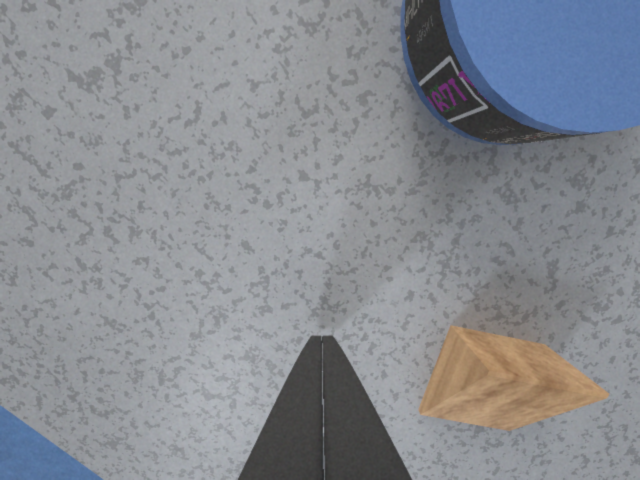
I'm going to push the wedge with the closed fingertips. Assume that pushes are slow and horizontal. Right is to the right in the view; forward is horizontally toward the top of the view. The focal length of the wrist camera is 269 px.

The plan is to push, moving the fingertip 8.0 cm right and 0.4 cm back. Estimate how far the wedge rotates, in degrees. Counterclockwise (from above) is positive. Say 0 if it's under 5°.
-40

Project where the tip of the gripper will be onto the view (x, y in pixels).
(504, 349)

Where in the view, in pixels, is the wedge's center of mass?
(497, 382)

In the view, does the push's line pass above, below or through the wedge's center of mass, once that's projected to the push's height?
Above it

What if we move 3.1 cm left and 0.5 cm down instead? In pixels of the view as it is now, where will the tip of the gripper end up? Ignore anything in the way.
(253, 334)

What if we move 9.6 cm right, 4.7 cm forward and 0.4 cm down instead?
(556, 235)
